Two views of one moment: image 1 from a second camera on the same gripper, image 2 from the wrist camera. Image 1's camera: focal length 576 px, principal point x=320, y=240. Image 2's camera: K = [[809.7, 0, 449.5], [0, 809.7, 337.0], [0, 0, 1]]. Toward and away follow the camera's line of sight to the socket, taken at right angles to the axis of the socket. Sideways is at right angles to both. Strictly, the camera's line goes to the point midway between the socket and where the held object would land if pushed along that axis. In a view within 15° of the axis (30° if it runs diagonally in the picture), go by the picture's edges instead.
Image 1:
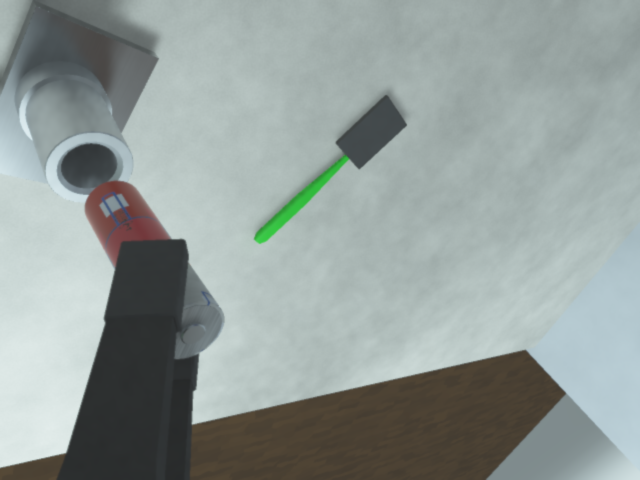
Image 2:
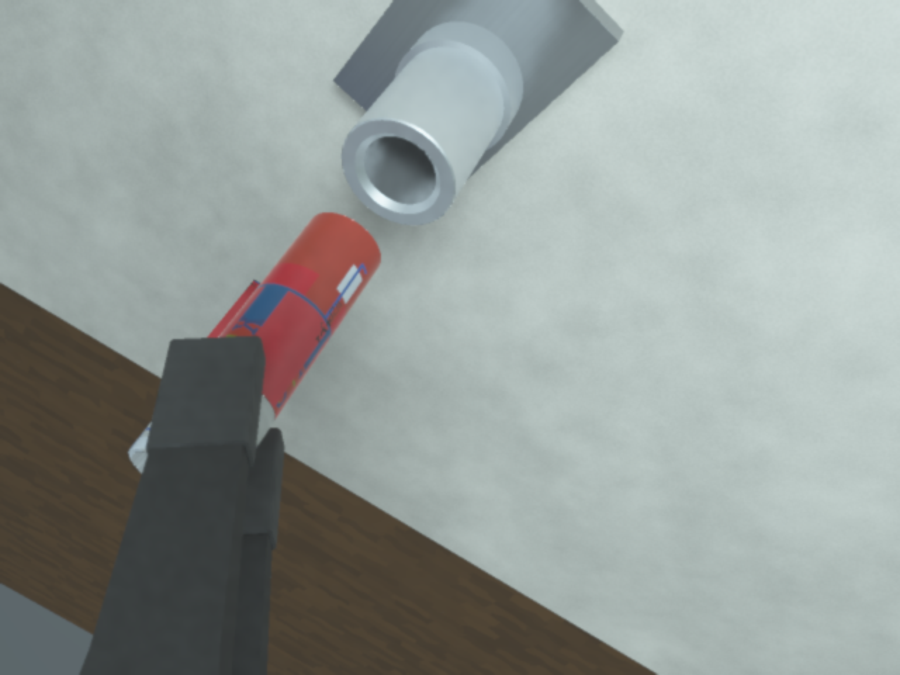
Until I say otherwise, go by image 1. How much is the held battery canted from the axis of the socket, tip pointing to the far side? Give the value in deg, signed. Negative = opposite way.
6

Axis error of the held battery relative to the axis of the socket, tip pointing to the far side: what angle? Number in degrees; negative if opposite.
6

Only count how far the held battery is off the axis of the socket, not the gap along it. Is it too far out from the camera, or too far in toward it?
Too far in toward the camera, 2.3 mm.

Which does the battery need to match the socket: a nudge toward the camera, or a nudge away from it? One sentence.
It needs a nudge away from the camera.

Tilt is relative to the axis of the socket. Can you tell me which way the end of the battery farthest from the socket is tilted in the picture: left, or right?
Right
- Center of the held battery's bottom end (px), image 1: x=113, y=205
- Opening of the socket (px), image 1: x=90, y=169
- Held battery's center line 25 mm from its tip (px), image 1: x=138, y=246
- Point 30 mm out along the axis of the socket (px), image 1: x=113, y=220
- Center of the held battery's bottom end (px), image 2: x=345, y=243
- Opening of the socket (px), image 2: x=396, y=175
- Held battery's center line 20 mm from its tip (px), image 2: x=300, y=305
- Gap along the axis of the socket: 25.5 mm
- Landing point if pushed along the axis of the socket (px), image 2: x=390, y=181
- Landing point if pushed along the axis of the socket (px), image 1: x=94, y=162

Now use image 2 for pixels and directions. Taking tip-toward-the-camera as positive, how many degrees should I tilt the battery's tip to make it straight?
-7 degrees

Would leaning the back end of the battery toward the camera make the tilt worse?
No
